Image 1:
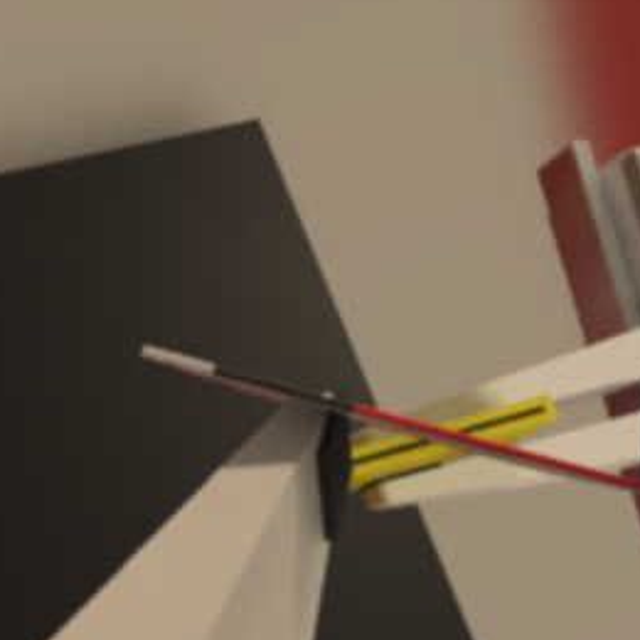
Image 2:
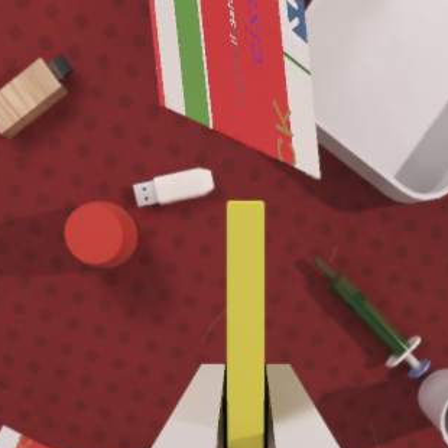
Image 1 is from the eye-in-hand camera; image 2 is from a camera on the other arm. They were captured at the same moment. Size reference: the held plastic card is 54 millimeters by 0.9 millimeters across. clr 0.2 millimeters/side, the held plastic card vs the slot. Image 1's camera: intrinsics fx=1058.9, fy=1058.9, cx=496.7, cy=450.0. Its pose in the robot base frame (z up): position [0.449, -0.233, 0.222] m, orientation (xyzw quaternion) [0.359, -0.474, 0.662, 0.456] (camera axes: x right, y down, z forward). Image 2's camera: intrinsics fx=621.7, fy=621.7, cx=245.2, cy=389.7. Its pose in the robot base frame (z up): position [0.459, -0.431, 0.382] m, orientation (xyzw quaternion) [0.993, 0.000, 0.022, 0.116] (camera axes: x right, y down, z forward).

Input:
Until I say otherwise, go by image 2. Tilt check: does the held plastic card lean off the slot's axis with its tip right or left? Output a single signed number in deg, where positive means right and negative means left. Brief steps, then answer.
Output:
Tip at (256, 150)
20 mm back along its center line: (245, 37)
If it were straight, that would be at (256, 33)
The difference has a component of 11.3 px left
At about 5.59 px/mm, that's 11.3 / 5.59 = 2.0 mm
Its rear end leans asin(2.0 / 20) = 6° that way, so its tip points right
=> 6

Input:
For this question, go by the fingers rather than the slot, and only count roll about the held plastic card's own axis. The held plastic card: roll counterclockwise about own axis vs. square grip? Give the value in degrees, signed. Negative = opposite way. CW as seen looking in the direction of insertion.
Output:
-16

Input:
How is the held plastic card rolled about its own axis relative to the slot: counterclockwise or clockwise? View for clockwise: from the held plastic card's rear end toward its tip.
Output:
clockwise

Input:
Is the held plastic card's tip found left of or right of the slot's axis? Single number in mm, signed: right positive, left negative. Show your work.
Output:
Tip at (256, 150), slot at (245, 229)
Gap along the axis ≈ 14.4 mm
Pushed straight in, it lands at (256, 231)
Its miss has a component of 10.8 px right
Scale that way ≈ 5.48 px/mm
Offset = 10.8 / 5.48 = 2.0 mm
=> 2.0

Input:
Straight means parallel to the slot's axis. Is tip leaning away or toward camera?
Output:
toward

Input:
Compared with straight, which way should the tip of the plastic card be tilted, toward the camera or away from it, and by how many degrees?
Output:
Away from the camera, 4°

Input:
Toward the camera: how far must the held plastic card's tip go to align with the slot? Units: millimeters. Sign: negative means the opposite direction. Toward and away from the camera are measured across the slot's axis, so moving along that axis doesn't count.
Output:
2.4

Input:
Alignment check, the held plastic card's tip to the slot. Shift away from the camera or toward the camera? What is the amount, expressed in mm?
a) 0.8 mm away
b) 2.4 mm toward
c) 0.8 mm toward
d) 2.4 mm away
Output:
b
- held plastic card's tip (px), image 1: (399, 430)
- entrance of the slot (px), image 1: (409, 446)
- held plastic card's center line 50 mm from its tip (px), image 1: (411, 429)
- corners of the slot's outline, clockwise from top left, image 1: (271, 481), (538, 406), (540, 413), (273, 488)
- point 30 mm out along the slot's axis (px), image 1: (424, 427)
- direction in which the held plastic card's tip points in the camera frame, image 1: [-0.12, -0.02, 0.99]
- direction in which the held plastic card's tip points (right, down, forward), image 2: [0.10, 0.99, 0.05]
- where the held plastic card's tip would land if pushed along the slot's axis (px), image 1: (393, 439)
